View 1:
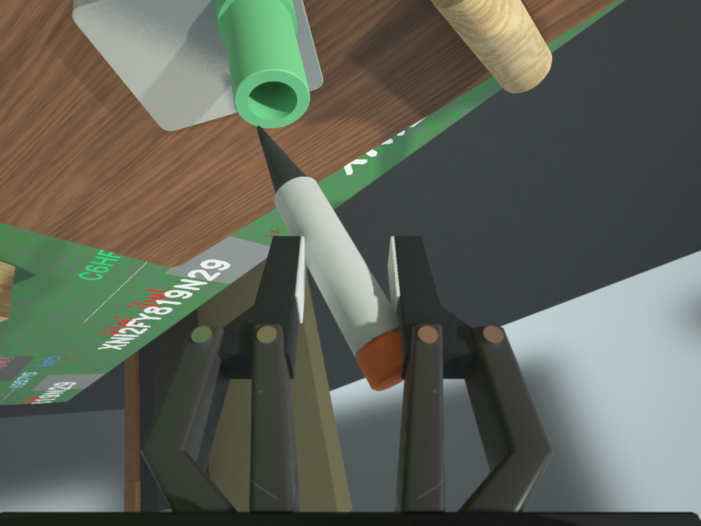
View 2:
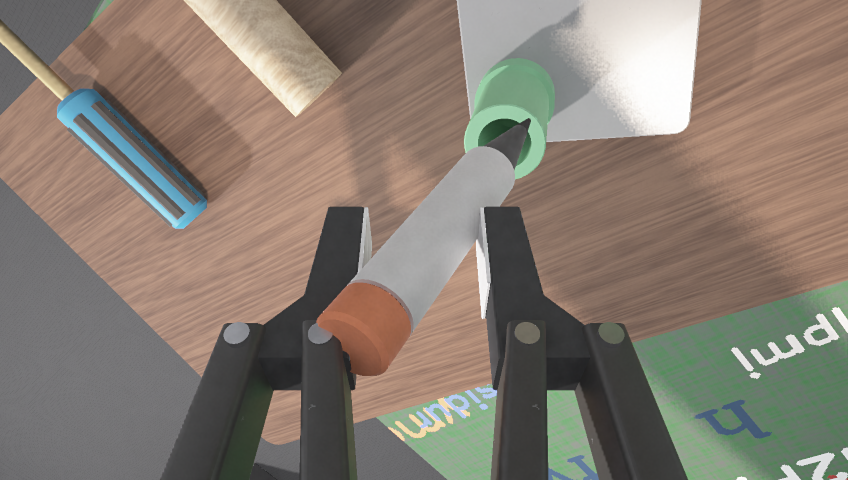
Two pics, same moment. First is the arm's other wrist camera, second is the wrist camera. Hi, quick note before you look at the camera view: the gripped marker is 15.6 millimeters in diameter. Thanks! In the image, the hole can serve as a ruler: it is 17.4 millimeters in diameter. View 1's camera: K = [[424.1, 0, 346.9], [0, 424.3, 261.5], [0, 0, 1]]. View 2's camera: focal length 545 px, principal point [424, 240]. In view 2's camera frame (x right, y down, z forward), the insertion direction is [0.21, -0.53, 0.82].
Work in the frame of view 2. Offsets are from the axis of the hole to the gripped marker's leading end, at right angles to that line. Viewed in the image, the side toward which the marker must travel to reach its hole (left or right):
Left
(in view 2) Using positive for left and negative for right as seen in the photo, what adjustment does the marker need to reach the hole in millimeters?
+6 mm
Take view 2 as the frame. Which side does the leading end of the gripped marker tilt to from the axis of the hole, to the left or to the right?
right
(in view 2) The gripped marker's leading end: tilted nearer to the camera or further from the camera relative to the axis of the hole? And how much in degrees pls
7° nearer
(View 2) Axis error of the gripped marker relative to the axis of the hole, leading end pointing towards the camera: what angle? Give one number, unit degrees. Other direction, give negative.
7
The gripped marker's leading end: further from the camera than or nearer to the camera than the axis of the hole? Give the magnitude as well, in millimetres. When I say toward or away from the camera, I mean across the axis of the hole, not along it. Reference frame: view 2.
10 mm nearer
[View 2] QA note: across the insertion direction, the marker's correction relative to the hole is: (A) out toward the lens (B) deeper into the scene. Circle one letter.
B
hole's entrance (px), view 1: [272, 101]
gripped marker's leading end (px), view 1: [258, 127]
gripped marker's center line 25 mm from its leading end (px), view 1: [284, 173]
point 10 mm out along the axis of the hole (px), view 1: [276, 122]
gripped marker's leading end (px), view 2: [528, 120]
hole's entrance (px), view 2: [504, 144]
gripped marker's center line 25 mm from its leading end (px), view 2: [500, 155]
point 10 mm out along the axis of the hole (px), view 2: [501, 156]
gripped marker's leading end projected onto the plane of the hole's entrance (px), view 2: [529, 118]
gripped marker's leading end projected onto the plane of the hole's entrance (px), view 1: [257, 123]
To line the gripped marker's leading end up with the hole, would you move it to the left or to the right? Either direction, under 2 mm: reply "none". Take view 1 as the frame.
right
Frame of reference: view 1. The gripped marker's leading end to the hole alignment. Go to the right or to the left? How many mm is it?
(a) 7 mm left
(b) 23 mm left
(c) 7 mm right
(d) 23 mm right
c
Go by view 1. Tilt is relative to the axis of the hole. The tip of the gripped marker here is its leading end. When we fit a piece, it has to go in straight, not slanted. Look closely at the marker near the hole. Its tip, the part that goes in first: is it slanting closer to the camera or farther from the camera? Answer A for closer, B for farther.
B
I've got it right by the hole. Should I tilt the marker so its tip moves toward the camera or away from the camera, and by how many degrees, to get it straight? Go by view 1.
Tip toward the camera, 6°
